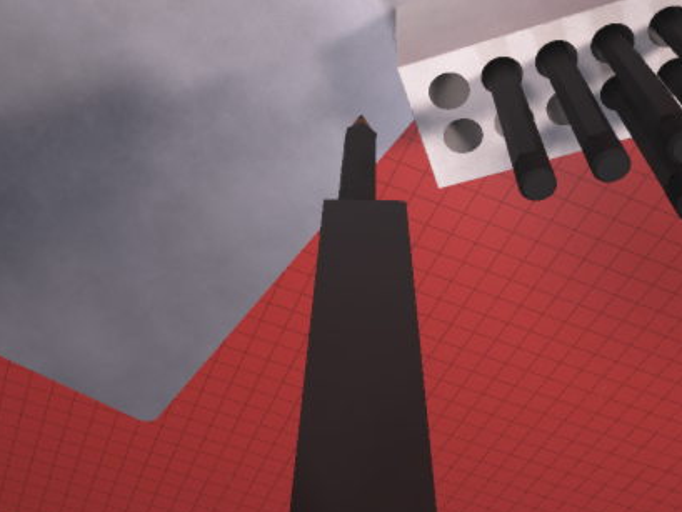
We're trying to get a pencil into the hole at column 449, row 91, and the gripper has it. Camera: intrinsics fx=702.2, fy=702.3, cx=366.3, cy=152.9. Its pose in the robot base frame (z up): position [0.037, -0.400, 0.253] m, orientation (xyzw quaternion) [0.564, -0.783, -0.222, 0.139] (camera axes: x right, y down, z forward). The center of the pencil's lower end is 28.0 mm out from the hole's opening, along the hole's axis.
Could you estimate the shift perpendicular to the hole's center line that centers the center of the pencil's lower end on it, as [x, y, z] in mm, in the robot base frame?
[-13.4, -22.6, 0.0]

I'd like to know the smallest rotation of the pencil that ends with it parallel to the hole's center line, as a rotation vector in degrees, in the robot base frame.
[-2, -4, 0]

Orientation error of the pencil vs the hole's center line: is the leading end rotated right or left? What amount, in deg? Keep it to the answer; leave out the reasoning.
left, 1°

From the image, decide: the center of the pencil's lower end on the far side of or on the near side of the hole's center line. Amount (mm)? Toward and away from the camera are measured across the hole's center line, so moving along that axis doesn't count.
near side, 7.1 mm

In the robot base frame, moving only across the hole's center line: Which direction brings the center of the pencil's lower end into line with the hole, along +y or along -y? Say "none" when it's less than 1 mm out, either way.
-y

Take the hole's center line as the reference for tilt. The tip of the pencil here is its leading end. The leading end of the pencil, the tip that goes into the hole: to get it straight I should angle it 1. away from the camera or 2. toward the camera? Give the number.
2

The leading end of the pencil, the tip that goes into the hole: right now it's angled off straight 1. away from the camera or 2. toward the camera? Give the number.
1

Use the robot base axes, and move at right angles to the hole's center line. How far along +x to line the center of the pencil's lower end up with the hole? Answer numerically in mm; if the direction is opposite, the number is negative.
-13.4

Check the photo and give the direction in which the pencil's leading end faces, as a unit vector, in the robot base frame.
[-0.06, 0.04, -1.00]

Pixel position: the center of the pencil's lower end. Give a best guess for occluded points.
(361, 116)

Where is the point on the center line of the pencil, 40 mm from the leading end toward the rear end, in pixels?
(357, 189)

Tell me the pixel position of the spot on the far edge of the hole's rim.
(449, 109)

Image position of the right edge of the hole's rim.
(469, 90)

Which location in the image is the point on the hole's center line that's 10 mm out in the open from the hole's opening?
(451, 105)

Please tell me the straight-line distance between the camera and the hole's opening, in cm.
21.7 cm

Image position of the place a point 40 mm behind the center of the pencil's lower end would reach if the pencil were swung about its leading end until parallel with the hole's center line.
(354, 200)

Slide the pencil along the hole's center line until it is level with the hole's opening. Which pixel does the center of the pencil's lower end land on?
(365, 73)
